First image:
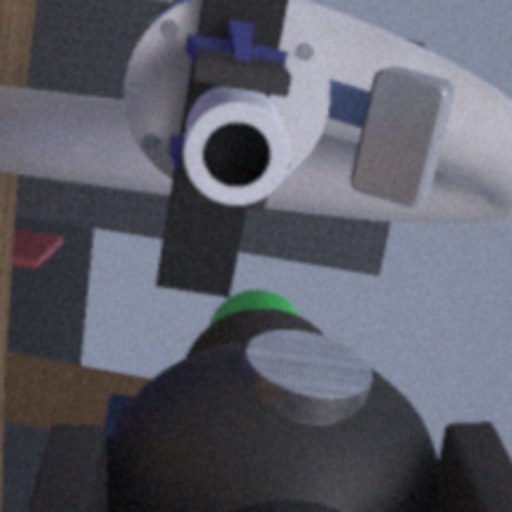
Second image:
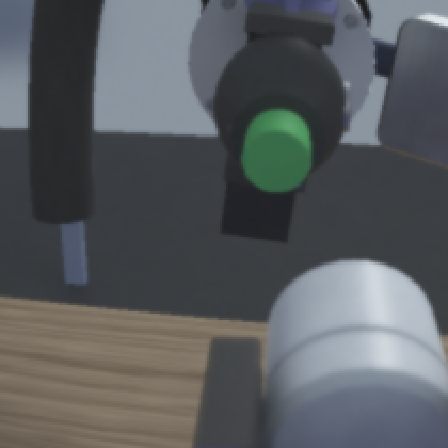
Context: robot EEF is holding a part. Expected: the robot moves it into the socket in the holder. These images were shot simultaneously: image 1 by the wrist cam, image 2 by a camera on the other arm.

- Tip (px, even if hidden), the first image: x=255, y=329
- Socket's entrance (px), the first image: x=236, y=155
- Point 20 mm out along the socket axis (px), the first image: x=240, y=183
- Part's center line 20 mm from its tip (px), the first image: x=263, y=402
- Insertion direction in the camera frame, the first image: [0.00, -0.41, 0.91]
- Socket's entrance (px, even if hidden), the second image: x=350, y=331
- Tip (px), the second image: x=276, y=162
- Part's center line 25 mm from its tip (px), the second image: x=279, y=124
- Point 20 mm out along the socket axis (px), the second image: x=342, y=260
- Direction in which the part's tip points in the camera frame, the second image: [0.00, 0.42, -0.91]
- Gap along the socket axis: 56 mm
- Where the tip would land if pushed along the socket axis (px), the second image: x=264, y=312
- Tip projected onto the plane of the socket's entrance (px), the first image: x=241, y=208

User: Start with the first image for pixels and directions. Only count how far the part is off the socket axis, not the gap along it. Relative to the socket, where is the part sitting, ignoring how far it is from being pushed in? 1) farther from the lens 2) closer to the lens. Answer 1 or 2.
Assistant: 1

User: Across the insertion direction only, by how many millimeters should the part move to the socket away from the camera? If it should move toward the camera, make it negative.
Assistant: -12 mm

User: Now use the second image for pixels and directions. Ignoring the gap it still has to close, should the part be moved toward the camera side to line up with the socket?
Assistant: No

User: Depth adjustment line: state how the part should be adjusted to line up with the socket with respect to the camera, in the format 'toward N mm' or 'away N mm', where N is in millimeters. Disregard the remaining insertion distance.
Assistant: away 3 mm

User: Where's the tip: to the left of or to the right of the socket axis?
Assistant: Left

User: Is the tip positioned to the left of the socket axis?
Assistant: Yes
